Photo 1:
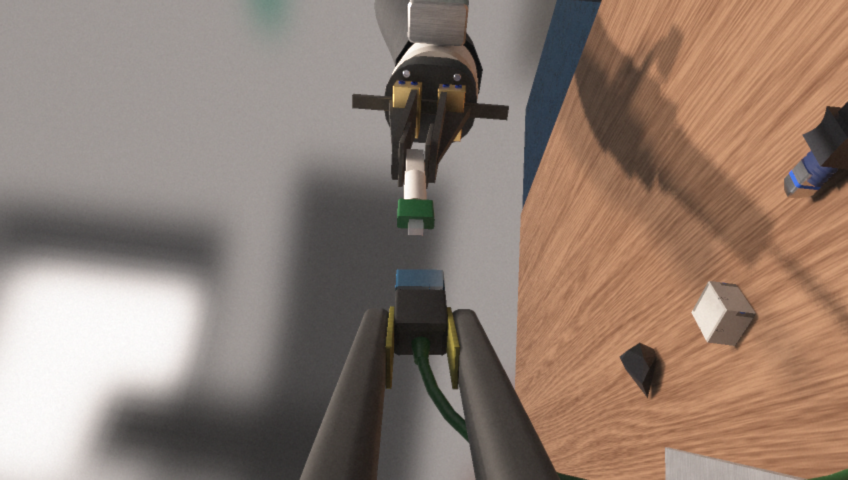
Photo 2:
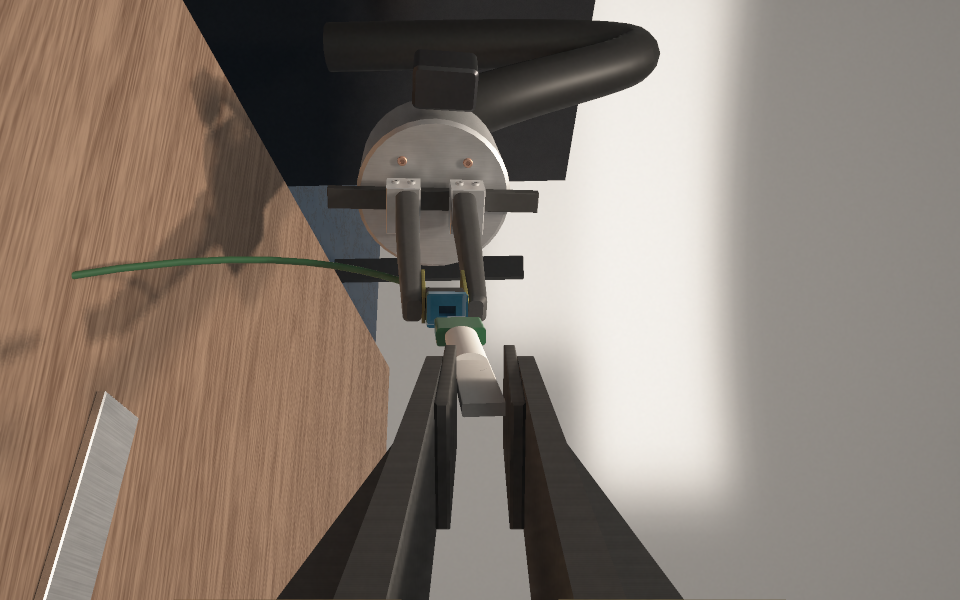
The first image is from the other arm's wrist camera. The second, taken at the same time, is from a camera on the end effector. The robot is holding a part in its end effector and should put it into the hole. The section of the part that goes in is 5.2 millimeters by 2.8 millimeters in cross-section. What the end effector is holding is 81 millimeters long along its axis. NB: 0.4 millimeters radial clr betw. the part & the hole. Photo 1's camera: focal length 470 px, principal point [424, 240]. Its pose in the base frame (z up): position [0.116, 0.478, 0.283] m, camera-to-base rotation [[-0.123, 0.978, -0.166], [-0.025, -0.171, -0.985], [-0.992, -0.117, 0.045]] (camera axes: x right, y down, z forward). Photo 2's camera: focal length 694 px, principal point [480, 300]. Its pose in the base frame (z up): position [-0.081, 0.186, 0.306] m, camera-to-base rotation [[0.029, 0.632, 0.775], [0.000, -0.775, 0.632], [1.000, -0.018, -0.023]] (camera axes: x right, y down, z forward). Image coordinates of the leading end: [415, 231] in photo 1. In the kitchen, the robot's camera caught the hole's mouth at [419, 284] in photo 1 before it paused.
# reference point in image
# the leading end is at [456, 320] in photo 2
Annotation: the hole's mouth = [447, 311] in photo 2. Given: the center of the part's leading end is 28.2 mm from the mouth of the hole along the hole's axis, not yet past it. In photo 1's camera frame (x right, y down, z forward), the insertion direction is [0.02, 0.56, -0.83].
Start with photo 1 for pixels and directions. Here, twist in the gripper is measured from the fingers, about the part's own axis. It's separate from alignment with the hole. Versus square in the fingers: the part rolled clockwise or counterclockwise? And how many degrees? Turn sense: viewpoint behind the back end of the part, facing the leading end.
clockwise, 0.1 degrees
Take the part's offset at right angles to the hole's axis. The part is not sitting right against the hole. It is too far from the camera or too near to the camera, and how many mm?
Too near to the camera, by 0.9 mm.
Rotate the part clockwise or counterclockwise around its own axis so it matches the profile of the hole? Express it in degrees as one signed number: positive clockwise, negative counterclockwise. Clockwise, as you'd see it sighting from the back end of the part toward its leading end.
+1.4
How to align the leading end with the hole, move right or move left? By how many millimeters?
right, 0.9 mm
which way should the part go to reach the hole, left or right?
right
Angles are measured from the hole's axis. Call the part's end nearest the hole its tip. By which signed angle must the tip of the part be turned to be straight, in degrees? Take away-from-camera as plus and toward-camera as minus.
+3.5°
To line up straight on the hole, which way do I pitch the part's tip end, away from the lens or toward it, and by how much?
Away from the lens, 3.5°
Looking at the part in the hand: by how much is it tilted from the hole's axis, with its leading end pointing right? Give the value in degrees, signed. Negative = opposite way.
+0.1
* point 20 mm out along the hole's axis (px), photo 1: [418, 247]
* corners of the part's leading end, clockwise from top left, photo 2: [447, 316], [464, 316], [464, 325], [447, 325]
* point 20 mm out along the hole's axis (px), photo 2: [451, 319]
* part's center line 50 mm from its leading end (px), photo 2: [470, 365]
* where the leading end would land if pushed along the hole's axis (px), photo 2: [450, 308]
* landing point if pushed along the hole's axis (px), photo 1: [416, 282]
